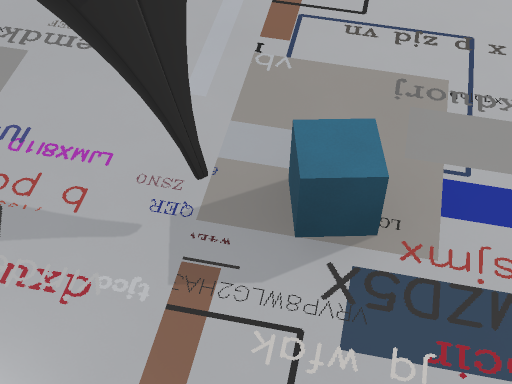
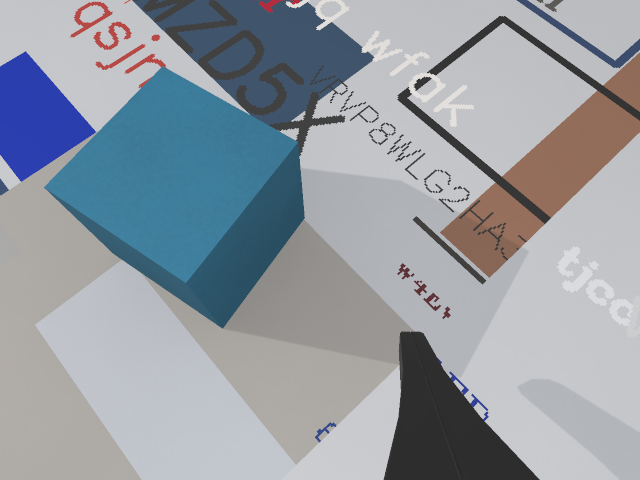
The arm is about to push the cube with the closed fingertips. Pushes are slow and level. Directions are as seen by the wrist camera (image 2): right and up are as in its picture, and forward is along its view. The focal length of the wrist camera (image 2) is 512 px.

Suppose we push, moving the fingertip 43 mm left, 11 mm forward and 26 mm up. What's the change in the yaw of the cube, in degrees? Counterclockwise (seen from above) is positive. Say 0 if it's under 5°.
0
